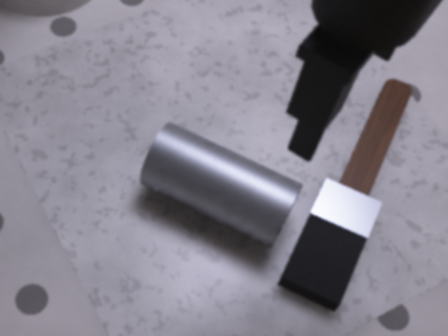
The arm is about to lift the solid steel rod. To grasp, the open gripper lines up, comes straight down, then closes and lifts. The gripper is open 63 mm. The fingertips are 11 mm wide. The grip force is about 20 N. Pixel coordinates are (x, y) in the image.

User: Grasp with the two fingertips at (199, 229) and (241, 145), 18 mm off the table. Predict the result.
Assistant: It's held firmly, and lifts cleanly.
